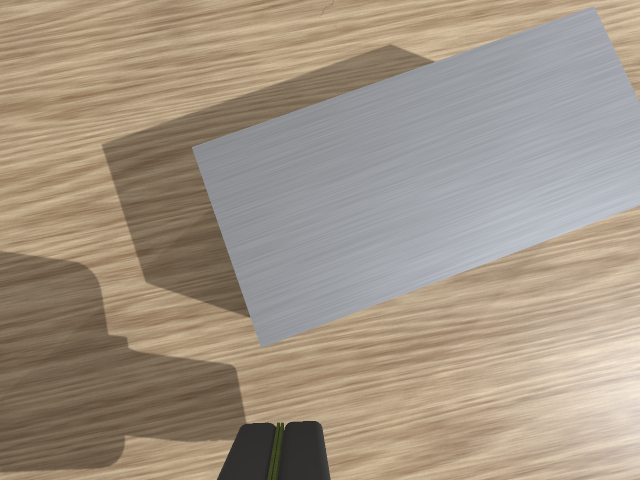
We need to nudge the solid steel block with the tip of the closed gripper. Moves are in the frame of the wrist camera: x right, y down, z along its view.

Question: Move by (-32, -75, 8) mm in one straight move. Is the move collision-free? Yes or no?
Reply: No

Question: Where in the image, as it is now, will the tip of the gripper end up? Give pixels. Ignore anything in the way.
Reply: (164, 159)
